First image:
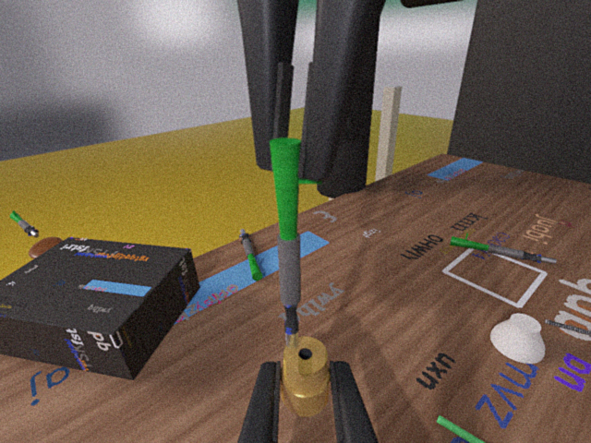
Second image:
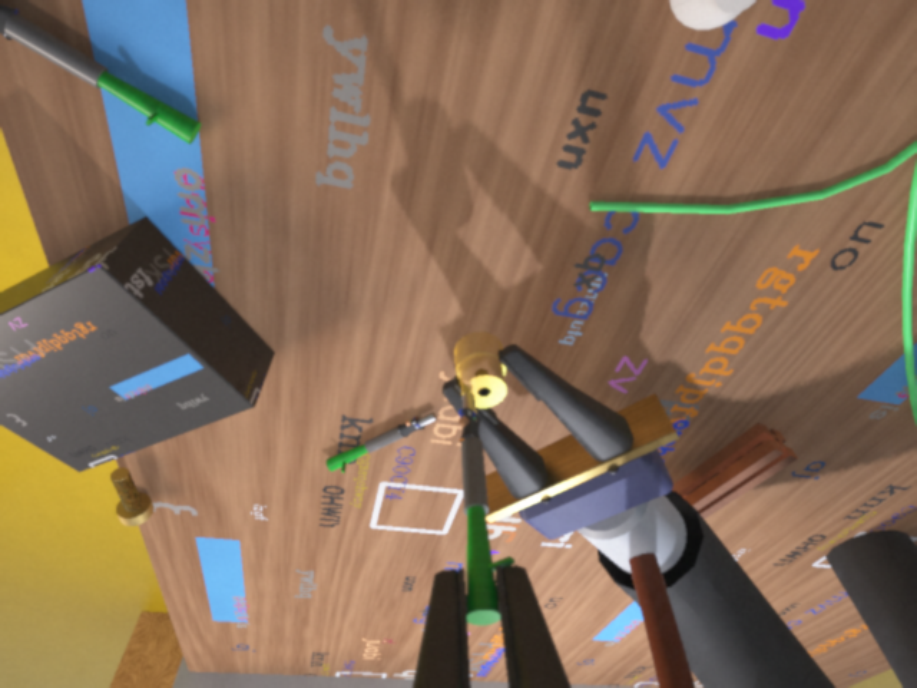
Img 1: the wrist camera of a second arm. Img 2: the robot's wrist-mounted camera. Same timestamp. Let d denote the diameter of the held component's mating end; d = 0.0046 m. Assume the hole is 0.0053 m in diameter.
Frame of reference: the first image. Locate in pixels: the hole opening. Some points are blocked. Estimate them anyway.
(305, 353)

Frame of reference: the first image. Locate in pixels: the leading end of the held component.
(292, 343)

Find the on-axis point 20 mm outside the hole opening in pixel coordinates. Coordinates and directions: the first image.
(305, 314)

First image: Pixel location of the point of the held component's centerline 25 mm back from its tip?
(290, 292)

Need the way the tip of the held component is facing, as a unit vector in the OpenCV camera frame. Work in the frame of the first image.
[0.02, 0.89, 0.46]

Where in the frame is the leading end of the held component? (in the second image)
(468, 396)

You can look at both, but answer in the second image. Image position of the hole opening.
(484, 392)

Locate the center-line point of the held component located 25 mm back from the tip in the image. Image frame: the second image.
(472, 450)

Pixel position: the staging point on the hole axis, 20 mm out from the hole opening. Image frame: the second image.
(490, 434)

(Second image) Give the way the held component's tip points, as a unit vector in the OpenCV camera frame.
[-0.03, -0.63, 0.78]

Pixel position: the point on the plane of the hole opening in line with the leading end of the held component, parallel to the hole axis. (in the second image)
(468, 393)

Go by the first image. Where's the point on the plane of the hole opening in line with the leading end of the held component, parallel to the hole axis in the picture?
(292, 346)

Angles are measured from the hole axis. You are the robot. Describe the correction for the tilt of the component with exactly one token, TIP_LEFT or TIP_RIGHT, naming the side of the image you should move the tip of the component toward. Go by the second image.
TIP_LEFT

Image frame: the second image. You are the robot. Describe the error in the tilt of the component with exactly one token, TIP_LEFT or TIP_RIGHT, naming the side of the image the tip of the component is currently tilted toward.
TIP_RIGHT

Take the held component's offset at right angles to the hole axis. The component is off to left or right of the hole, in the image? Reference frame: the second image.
Left

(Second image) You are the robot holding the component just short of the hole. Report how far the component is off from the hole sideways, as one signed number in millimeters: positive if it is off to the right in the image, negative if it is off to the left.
-5.9 mm

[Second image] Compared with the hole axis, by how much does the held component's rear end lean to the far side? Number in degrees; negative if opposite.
-1.4

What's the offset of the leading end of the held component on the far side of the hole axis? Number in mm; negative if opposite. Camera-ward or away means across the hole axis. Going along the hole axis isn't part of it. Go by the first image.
+3.2
